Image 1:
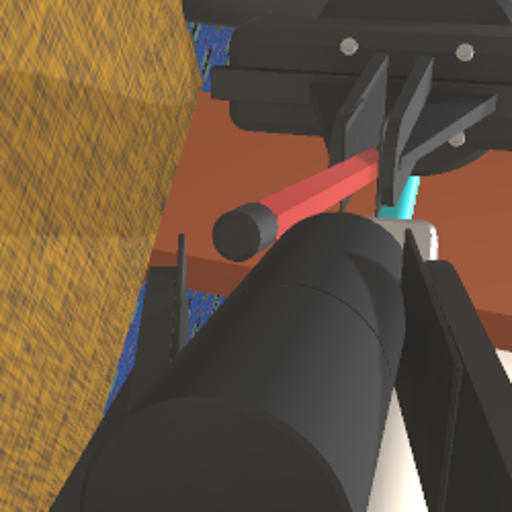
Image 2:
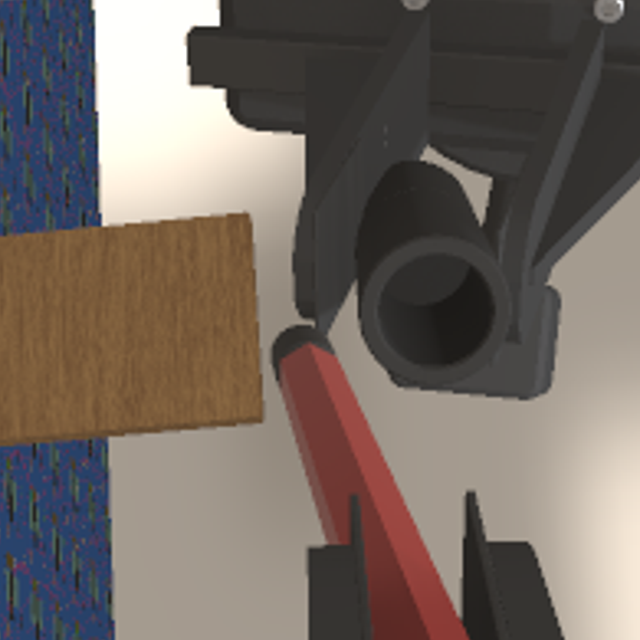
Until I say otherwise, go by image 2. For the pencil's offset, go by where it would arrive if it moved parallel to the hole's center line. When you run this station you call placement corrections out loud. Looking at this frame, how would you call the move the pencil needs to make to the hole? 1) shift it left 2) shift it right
2
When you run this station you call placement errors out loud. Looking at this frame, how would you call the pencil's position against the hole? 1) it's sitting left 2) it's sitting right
1
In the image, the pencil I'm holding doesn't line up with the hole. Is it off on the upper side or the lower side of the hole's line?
lower
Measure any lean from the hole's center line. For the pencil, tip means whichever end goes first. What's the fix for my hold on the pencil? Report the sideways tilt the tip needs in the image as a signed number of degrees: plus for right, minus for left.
7°
